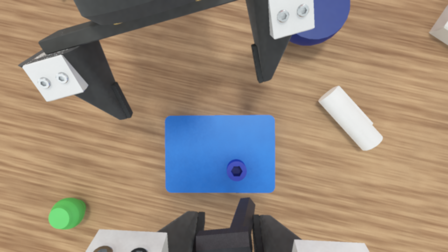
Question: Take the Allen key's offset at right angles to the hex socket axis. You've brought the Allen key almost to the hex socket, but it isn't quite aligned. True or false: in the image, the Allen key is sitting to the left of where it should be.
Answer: False

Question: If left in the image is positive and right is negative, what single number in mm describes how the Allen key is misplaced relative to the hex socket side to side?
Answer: -1.8 mm

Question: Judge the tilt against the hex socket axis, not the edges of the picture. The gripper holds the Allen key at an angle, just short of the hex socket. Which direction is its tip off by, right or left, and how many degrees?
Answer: Right, 9 degrees

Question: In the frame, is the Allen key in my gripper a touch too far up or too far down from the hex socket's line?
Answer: down

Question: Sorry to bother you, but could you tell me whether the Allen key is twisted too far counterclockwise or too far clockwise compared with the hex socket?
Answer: Counterclockwise
